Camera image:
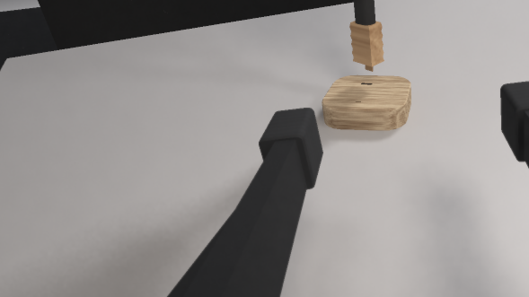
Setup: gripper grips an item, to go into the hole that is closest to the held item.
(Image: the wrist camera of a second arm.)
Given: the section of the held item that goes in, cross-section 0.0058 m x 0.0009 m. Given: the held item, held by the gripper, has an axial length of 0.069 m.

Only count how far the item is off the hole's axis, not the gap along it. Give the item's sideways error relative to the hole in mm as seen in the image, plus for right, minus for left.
+2 mm

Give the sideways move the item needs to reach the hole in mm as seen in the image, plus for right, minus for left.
-2 mm

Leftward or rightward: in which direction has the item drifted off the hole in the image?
Rightward
